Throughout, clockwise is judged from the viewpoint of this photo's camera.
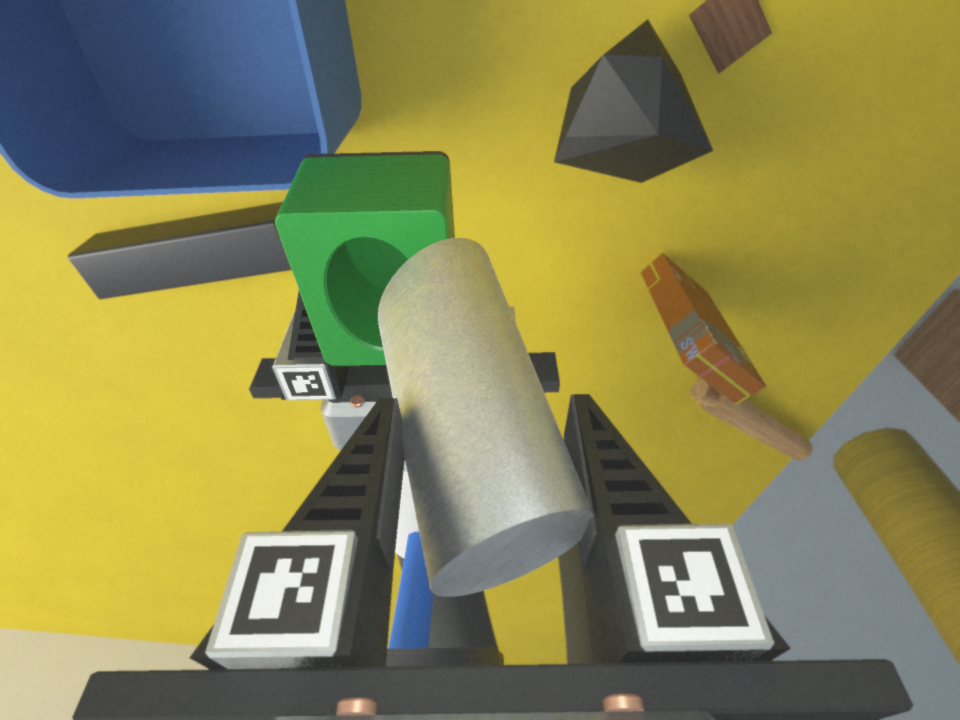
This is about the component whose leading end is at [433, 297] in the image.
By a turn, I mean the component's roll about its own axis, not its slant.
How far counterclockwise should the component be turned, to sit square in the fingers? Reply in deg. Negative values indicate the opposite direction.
32
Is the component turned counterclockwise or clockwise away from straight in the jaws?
clockwise
